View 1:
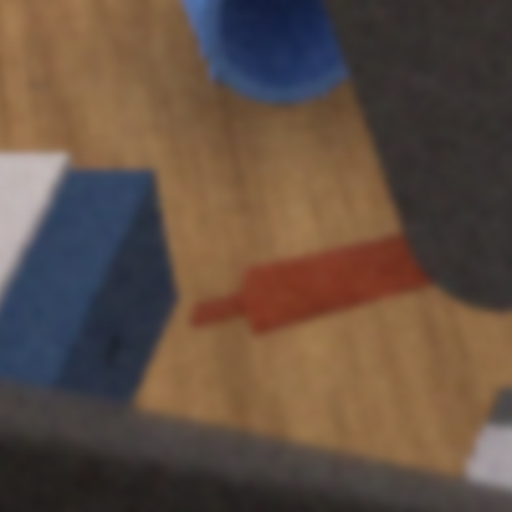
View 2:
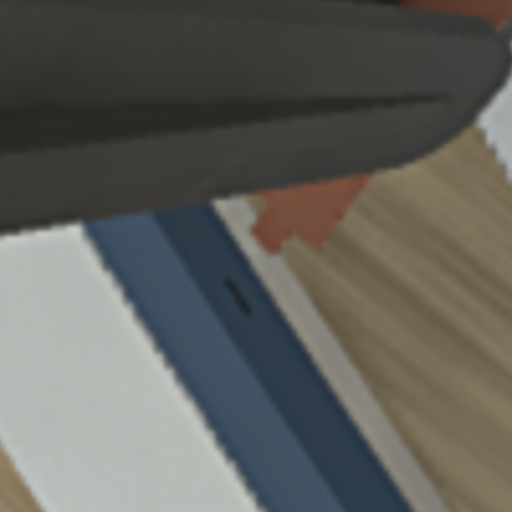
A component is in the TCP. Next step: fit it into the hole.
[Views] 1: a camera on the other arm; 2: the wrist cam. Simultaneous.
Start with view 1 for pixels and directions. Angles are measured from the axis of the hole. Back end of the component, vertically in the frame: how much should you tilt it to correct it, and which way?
14°, down
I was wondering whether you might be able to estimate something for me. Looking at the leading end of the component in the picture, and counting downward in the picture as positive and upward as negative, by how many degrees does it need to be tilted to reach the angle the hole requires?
-14°
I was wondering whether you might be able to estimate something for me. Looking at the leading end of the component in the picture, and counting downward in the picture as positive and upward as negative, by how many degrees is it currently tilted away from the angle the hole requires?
+14°
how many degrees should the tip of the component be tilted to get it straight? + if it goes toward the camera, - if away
-6°
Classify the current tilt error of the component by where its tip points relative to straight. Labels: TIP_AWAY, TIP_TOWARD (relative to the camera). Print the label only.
TIP_TOWARD
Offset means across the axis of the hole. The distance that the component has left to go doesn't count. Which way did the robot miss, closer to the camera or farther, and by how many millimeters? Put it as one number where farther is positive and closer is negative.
+1.8 mm
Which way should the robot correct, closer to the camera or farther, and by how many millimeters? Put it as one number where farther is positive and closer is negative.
-1.8 mm
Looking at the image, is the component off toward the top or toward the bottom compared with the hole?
It's off toward the top of the image.
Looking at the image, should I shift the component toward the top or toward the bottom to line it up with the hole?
Shift it toward the bottom of the image.
